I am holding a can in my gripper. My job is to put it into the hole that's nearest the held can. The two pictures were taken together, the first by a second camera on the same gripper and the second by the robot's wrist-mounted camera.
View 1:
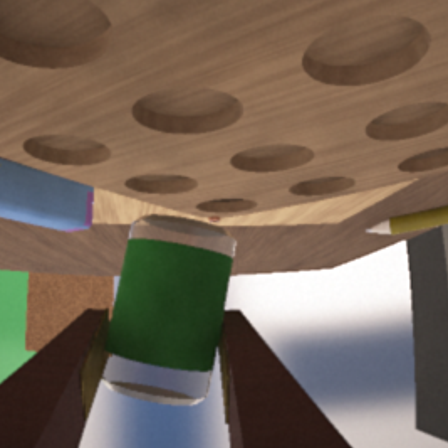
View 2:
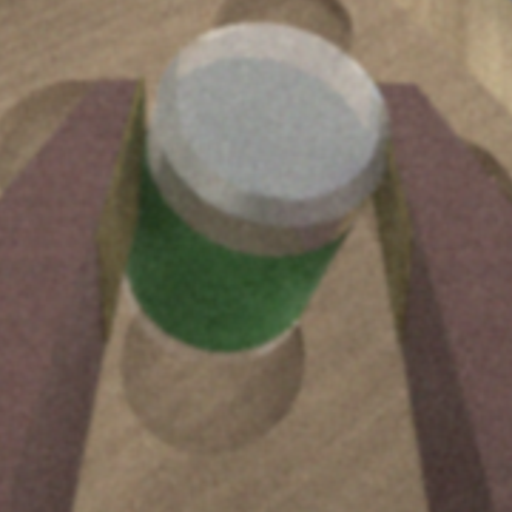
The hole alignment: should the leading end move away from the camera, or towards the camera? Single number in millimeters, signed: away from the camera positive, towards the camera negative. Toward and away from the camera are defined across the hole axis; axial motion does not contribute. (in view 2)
1
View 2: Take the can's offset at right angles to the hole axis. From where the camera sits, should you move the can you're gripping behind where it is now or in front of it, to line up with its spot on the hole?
Behind
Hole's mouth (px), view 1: [187, 113]
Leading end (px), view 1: [184, 226]
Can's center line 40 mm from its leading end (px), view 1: [154, 381]
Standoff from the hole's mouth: 32 mm
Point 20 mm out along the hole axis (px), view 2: [209, 306]
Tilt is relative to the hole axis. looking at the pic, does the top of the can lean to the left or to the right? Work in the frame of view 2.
right
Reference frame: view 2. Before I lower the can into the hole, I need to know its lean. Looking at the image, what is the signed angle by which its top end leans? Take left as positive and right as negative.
-11°
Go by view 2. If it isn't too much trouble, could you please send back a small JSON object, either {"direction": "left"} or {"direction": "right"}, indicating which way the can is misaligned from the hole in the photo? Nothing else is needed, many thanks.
{"direction": "right"}
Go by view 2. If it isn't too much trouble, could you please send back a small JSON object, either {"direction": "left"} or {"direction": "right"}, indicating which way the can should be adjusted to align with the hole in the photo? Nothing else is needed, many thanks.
{"direction": "left"}
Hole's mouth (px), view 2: [213, 355]
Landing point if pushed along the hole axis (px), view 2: [219, 360]
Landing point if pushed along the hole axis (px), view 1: [183, 112]
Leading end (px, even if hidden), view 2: [214, 277]
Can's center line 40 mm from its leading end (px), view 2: [273, 122]
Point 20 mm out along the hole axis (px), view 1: [188, 183]
